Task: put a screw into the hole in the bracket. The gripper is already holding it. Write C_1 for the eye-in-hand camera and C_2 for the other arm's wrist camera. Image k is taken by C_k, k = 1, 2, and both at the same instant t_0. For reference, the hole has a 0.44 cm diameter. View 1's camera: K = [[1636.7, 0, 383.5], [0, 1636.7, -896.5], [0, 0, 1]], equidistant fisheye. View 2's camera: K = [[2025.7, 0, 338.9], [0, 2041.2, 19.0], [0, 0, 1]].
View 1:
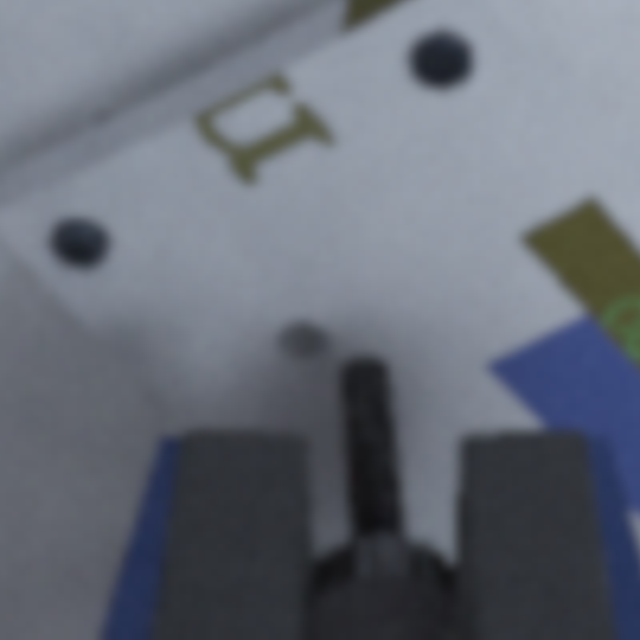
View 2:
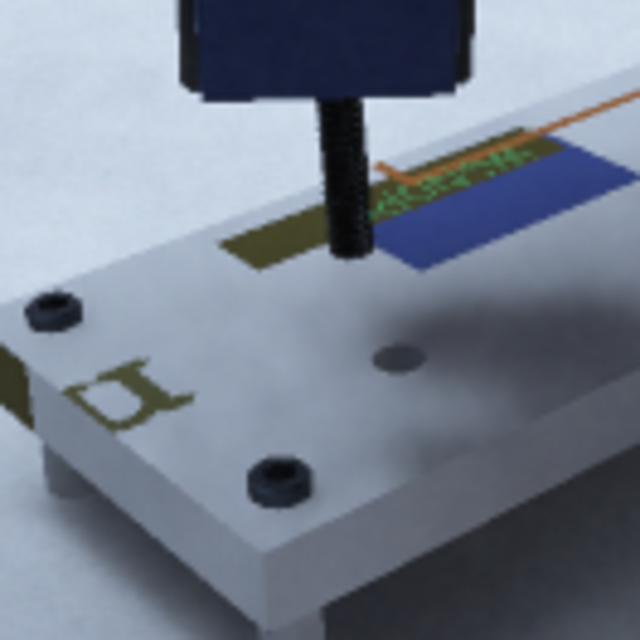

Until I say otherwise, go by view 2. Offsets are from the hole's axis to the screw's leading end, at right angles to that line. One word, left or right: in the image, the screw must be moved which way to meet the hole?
right
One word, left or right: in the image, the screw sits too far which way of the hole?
left
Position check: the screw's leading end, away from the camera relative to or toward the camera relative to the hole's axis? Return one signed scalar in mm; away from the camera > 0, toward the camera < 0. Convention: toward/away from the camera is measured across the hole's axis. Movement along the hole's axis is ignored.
4.9
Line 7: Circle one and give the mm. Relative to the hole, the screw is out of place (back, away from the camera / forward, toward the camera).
Back, away from the camera, 4.9 mm
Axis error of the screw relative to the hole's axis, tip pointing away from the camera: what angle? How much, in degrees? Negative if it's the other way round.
-3
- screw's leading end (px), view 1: x=364, y=370
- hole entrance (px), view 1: x=302, y=340
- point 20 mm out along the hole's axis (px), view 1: x=292, y=505
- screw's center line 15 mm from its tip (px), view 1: x=374, y=497
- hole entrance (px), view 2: x=398, y=358
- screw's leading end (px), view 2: x=351, y=250
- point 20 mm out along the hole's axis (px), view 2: x=387, y=133
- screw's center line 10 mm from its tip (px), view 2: x=342, y=137
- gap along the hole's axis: 7.5 mm
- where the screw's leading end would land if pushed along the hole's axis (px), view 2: x=356, y=330
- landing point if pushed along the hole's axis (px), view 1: x=365, y=313
